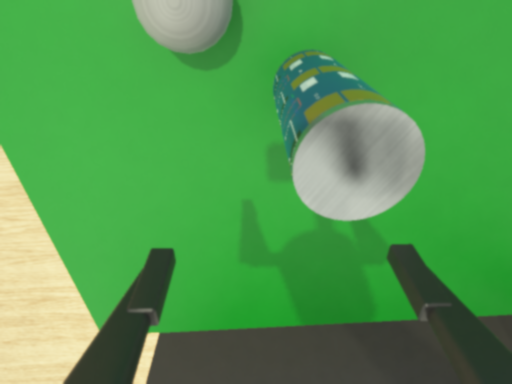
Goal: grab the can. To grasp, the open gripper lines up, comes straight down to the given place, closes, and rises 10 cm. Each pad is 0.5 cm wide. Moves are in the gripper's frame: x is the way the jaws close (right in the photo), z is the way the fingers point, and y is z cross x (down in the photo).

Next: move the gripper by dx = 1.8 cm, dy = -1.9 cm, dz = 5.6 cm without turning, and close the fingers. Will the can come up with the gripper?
No

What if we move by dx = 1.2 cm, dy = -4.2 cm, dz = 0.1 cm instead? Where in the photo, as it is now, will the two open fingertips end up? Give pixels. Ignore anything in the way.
[196, 145] and [457, 141]

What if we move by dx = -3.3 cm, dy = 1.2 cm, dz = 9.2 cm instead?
[155, 167] and [277, 165]
